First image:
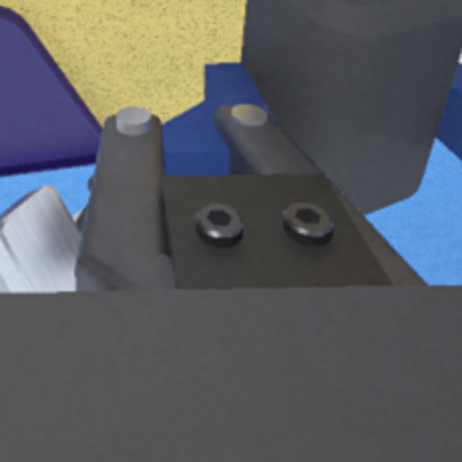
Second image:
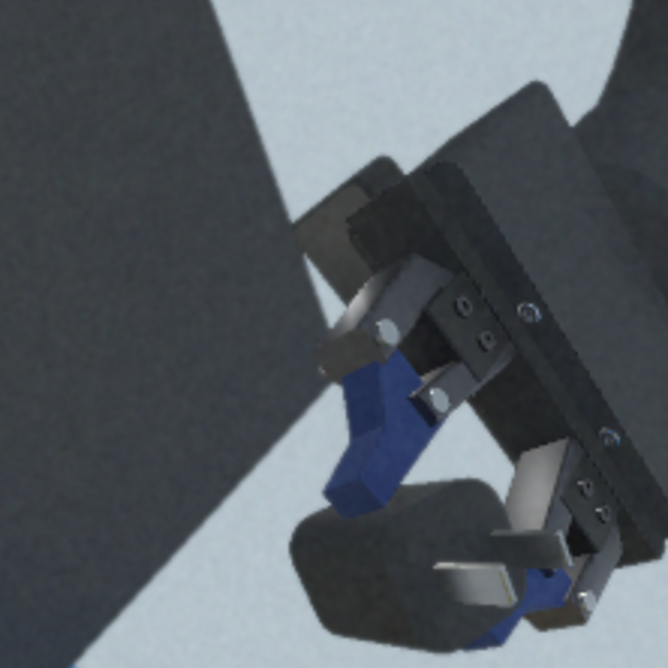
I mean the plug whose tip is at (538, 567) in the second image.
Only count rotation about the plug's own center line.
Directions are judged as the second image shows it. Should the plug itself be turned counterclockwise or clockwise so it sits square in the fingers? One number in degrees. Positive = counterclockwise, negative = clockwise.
20
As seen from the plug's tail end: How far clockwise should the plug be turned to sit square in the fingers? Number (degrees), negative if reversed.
20
